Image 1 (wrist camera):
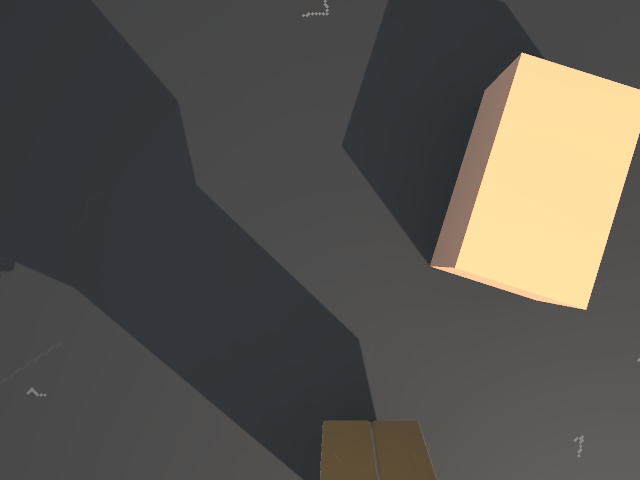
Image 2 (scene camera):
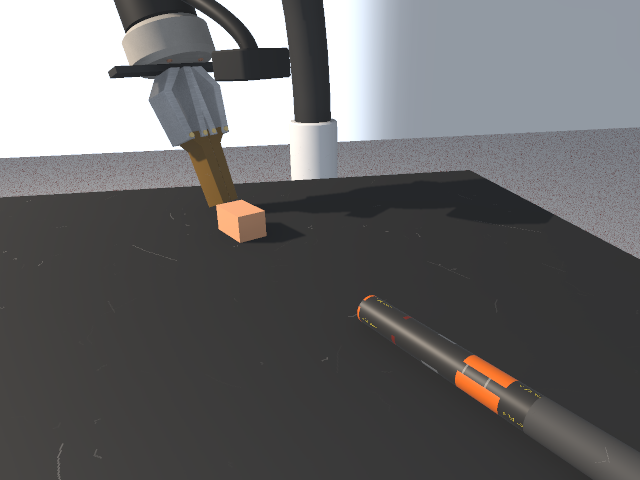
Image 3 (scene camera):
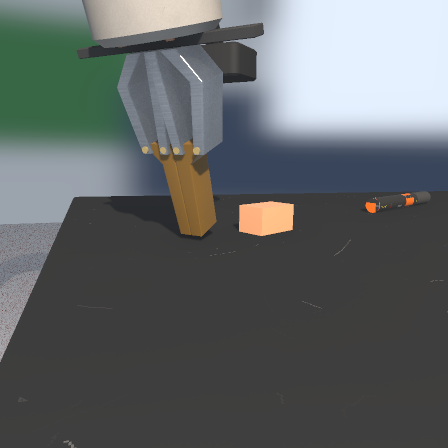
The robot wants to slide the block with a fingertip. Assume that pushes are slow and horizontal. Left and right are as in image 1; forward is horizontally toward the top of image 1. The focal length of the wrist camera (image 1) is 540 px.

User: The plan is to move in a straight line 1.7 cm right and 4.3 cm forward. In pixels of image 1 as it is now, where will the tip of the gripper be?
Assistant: (453, 249)

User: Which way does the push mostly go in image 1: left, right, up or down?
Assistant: up

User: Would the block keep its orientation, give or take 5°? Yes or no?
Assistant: No
